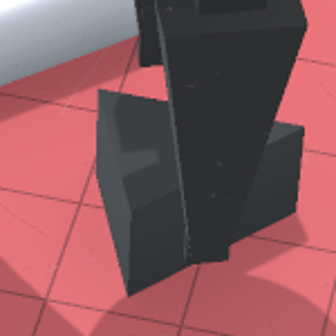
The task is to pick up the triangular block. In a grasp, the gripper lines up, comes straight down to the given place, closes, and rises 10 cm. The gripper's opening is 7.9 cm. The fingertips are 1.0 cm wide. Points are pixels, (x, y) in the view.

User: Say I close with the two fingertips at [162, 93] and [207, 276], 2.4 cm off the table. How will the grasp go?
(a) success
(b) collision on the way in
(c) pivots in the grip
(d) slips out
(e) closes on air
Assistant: a
